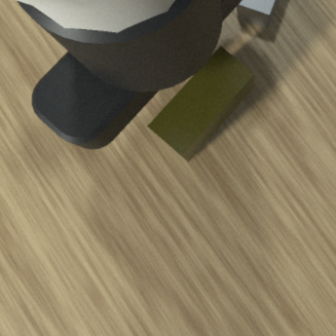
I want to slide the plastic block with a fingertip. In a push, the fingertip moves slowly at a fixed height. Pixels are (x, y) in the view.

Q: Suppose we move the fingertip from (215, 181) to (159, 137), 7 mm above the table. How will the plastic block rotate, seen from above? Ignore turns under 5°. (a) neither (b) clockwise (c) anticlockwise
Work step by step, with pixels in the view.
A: In the view, it goes mostly left.
The center of mass is at (204, 105).
The push's line passes below the center of mass.
Pushing left, below the center of mass, turns it clockwise.
Answer: b
